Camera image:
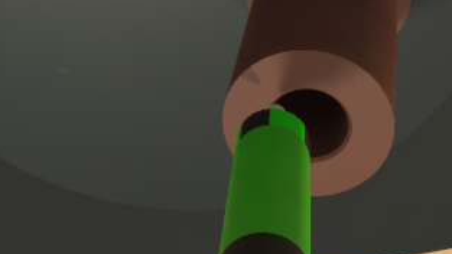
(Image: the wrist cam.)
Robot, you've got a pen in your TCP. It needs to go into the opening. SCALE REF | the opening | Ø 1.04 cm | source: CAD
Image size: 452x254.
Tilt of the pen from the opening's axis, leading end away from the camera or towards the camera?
away

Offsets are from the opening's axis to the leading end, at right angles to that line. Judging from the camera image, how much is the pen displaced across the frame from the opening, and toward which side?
4.4 mm toward the left

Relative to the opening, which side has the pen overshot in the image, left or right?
Left

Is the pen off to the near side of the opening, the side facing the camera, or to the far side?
near

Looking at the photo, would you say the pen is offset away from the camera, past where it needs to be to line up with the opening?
No

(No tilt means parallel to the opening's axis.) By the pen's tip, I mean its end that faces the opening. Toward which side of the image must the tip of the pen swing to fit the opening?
Right

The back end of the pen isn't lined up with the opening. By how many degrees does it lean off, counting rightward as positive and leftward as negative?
+3°

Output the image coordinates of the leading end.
(275, 104)

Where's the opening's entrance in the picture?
(307, 125)

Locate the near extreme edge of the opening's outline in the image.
(313, 91)

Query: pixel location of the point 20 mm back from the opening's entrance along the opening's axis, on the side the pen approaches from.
(293, 220)

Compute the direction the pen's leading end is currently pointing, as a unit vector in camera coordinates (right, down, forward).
[0.07, -0.32, 0.95]

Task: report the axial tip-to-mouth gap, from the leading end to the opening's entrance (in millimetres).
2.5 mm

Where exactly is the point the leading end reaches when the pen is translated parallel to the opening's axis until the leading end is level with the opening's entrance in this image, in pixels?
(277, 94)
